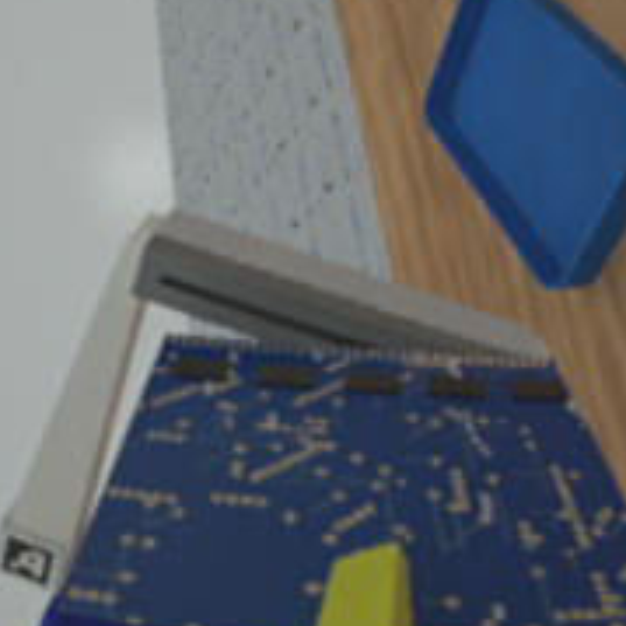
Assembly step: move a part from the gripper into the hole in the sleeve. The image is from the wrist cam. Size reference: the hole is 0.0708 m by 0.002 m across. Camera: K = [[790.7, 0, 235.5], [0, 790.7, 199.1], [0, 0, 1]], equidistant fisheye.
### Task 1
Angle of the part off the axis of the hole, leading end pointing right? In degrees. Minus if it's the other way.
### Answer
-2
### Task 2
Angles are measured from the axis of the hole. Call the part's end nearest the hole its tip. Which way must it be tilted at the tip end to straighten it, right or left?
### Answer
right
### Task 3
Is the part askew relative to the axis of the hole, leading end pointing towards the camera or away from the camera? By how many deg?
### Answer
towards, 1°
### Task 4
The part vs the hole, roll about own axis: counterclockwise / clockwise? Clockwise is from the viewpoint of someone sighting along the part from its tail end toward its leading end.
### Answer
counterclockwise
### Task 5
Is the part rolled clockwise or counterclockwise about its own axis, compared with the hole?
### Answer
counterclockwise
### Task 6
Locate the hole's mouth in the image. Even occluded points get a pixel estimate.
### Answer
(346,342)
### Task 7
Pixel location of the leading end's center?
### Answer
(362,352)
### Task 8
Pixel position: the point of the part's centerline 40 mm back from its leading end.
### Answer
(375,492)
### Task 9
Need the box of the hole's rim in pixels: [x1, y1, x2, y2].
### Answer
[162, 275, 521, 401]
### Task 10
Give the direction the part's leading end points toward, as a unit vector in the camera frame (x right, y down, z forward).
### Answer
[0.10, -0.30, 0.95]
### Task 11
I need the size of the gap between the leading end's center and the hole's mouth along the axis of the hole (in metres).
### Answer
0.0016 m
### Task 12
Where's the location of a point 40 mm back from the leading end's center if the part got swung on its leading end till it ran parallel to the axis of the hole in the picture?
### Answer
(363,487)
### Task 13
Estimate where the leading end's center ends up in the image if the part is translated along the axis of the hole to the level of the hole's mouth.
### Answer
(362,347)
